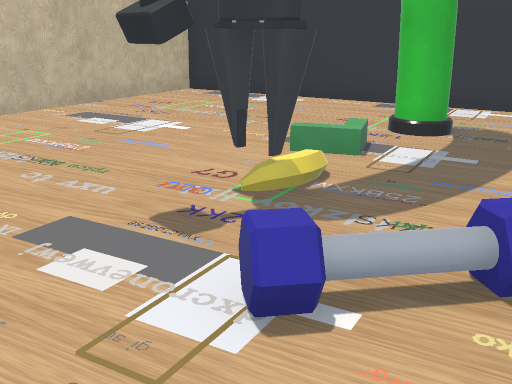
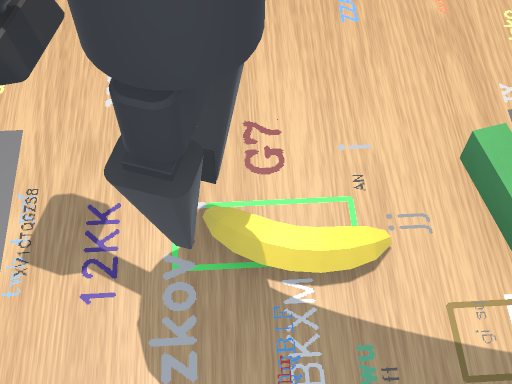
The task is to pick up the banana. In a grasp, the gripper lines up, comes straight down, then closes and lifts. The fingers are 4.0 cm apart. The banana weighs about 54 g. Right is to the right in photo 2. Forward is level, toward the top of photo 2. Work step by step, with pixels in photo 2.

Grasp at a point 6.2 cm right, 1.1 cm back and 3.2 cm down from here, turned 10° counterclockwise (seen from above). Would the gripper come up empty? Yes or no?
Open fingertips: (299, 283) and (303, 224)
Their height above the table: 0.7 cm
Way in: clear.
The fingers overlap it by 2.0 cm from their tips.
Width at the pads: 3.1 cm
Once gripped, the pads press on it head-on.
Weight: about 54 g
Center of mass: (294, 241), 0.5 cm horizontally from the middle of where it's gripped
The pads can hold that.
Answer: No
